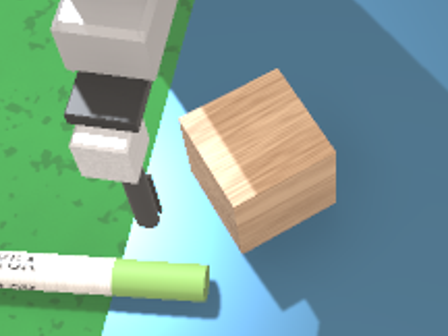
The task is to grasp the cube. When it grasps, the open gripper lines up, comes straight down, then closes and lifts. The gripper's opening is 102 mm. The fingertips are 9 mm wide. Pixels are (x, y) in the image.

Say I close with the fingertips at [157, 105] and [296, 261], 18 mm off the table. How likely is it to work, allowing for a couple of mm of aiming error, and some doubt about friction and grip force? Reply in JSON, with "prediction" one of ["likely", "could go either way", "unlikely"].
{"prediction": "likely"}
